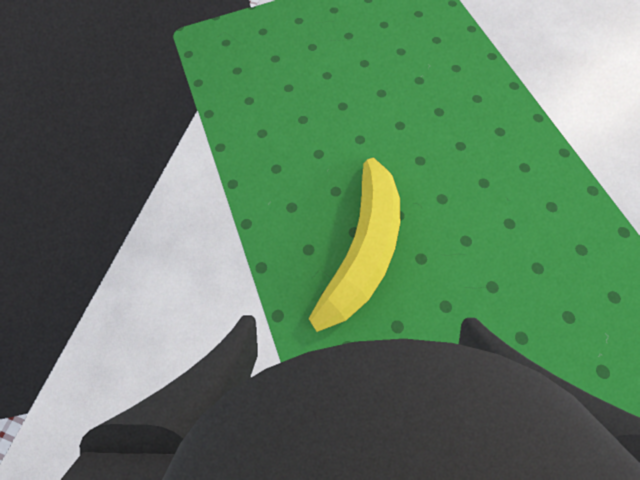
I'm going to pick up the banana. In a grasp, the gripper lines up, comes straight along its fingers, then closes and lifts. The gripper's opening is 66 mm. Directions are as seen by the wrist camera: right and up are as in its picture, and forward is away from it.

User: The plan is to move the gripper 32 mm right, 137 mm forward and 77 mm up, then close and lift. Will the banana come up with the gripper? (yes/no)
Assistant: yes

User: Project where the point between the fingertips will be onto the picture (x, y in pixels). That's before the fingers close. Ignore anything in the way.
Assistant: [379, 180]

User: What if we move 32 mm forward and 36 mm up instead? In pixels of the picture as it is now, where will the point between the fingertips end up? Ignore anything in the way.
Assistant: [348, 230]

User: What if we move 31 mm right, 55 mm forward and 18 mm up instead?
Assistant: [406, 268]

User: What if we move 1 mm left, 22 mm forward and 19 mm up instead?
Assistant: [348, 272]

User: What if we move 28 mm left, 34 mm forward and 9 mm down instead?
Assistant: [282, 336]

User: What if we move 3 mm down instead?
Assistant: [357, 346]

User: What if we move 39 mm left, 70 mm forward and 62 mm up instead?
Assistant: [271, 185]

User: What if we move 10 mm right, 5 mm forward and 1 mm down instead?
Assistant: [384, 336]

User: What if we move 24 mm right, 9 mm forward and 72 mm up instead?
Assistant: [422, 128]
